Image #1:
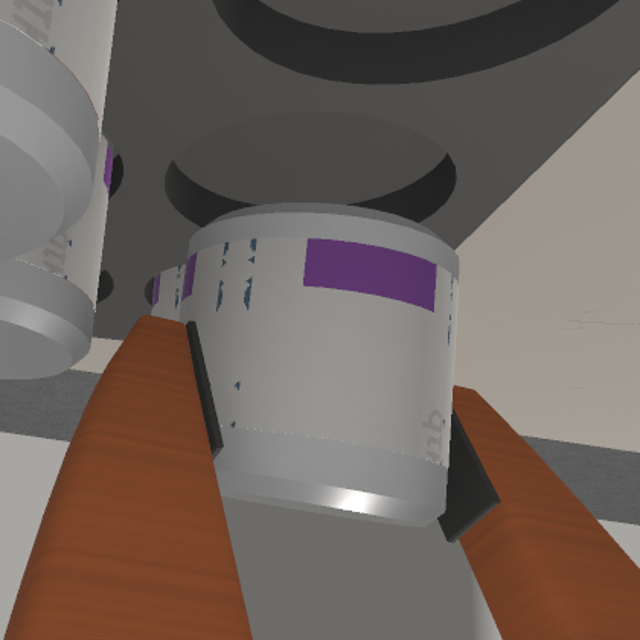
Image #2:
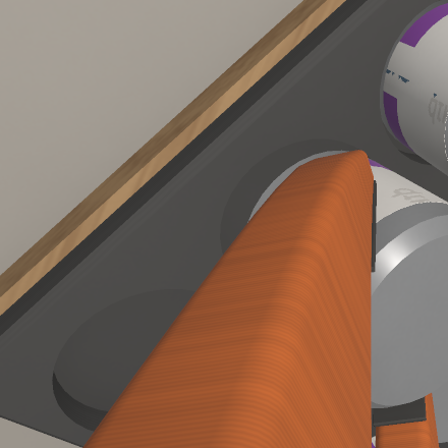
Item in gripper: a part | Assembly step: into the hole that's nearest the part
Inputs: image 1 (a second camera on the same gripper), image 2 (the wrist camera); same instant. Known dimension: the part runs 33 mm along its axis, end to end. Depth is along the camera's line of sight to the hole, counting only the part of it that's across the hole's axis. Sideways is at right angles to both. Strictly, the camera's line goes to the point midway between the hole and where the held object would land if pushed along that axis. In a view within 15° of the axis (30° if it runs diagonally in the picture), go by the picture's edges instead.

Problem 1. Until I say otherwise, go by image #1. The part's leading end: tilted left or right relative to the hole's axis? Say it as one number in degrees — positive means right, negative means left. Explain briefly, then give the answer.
Leading end at [318, 244]
30 mm back along its center line: [295, 476]
If it were straight, that would be at [314, 475]
The difference has a component of 18.7 px left
At about 8.82 px/mm, that's 18.7 / 8.82 = 2.1 mm
Its rear end leans asin(2.1 / 30) = 4° that way, so its leading end points right
Answer: 4
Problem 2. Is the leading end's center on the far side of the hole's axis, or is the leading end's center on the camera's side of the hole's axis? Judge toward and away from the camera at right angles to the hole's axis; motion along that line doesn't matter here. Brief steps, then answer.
Image #1: leading end at [318, 244], hole at [302, 189]
Image #2: leading end at [319, 229], hole at [309, 222]
Let g be the gap along the axis, d the offset away from image #1's camera, and s the offset to the right in image #1
s ≈ 2.1 mm
In image #1 it looks 7.0 mm out along the axis: 0.88 g + 0.48 d = 7.0
In image #2 it looks 0.8 mm across the axis (right is positive): 0.95 d - 0.32 s = 0.8
Solving: g = 7.1 mm, d = 1.5 mm
Answer: far side
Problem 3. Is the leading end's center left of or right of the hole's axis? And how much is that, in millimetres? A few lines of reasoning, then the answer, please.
Leading end at [318, 244], hole at [302, 189]
Gap along the axis ≈ 7.2 mm
Pushed straight in, it lands at [319, 195]
Its miss has a component of 17.0 px right
Scale that way ≈ 7.95 px/mm
Offset = 17.0 / 7.95 = 2.1 mm
Answer: right, 2.1 mm
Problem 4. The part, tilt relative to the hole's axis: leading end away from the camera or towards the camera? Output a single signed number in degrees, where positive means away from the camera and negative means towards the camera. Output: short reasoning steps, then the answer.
If it were straight, the part would be seen about 65° from end-on
It's seen about 71° from end-on
Its rear end leans 71 - 65 = 6° away from the camera, so its leading end points towards the camera
Answer: -6
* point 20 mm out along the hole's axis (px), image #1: [298, 332]
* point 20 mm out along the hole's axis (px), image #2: [351, 275]
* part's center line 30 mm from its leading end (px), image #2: [418, 310]
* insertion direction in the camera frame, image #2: [-0.46, -0.43, 0.78]
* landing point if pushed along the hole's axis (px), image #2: [305, 212]
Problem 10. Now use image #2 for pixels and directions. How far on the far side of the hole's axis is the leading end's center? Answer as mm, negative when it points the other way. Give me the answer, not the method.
-2.5
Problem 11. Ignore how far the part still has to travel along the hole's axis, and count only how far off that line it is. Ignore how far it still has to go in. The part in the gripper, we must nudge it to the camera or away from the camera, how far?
Away from the camera, 2.5 mm.
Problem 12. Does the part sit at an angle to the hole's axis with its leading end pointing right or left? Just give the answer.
left
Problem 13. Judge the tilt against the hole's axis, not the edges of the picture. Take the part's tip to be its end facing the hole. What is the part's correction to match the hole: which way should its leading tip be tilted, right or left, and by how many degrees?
Right, 7 degrees
